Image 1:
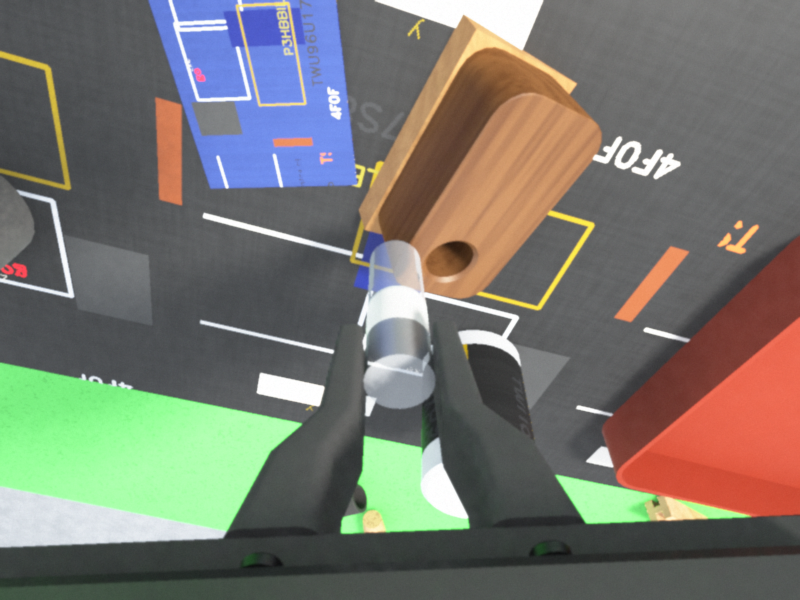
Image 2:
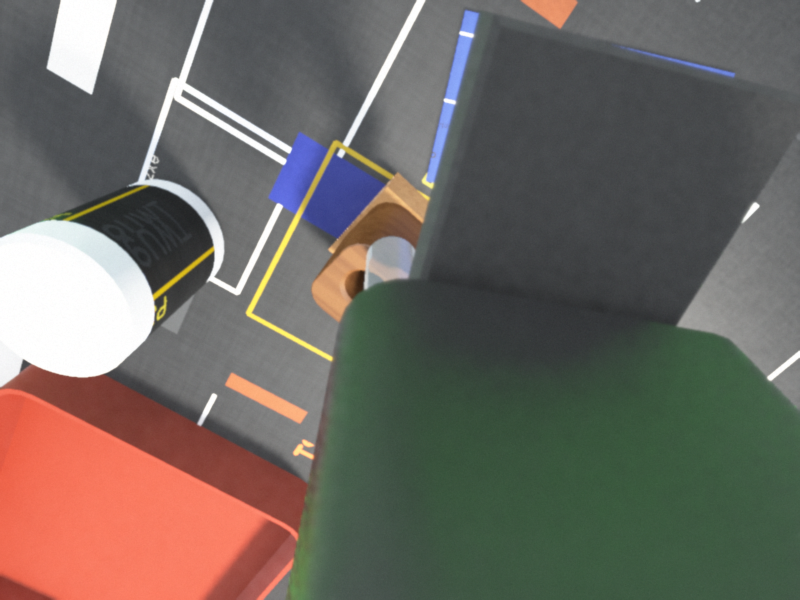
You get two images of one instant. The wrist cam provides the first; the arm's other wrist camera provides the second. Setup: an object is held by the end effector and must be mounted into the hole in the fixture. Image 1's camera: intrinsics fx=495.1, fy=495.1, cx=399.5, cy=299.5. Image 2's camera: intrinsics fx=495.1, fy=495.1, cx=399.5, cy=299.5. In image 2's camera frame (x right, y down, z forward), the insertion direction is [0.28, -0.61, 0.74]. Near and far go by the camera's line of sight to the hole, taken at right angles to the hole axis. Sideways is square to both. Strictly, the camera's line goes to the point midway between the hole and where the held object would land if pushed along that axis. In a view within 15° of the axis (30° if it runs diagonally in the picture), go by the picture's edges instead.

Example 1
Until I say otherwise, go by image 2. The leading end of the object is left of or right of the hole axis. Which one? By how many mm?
right, 2.0 mm

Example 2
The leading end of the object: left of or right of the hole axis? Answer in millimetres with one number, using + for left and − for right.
-2.0

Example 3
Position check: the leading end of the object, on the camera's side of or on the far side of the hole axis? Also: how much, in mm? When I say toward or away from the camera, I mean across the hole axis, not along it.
camera's side, 19.6 mm

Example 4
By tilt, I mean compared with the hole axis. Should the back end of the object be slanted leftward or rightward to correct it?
It should be slanted leftward.

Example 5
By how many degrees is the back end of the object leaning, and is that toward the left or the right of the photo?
13°, toward the right.

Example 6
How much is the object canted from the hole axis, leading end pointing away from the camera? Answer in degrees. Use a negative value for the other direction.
14

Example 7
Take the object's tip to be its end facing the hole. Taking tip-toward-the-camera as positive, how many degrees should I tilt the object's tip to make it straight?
14 degrees
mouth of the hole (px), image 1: (450, 262)
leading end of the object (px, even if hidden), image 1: (395, 261)
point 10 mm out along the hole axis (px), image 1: (459, 284)
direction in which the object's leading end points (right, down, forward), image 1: [-0.03, -0.54, 0.84]
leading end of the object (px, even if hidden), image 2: (391, 258)
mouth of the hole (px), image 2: (365, 292)
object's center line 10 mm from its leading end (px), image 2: (392, 274)
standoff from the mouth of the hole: 2.4 mm
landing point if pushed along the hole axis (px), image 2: (393, 253)
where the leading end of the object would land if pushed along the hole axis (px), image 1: (393, 256)
